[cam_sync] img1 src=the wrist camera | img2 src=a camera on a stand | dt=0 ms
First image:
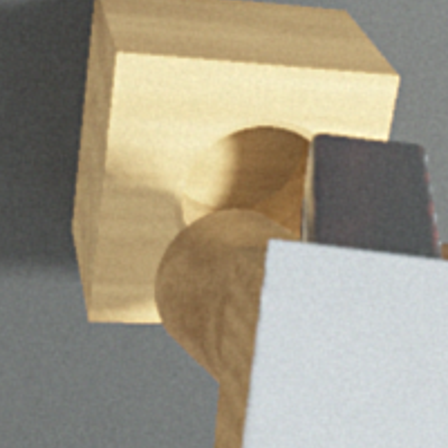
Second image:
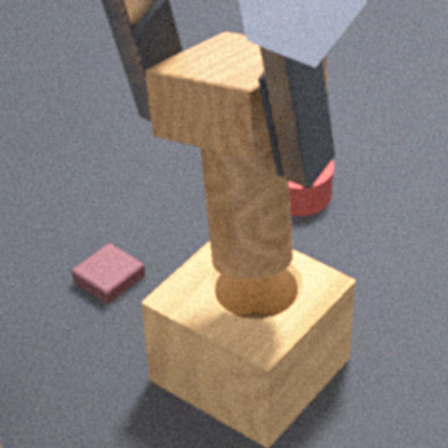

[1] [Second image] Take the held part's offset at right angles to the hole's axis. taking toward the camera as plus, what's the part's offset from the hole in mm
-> +10.0 mm
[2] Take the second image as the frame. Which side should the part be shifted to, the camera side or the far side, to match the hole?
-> The far side, 10.0 mm.
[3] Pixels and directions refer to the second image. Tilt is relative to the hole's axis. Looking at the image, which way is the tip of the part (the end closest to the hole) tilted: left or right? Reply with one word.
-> right
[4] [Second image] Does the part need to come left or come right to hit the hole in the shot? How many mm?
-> Right, 1.1 mm
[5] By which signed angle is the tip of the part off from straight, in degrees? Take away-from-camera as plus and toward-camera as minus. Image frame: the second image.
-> -15°
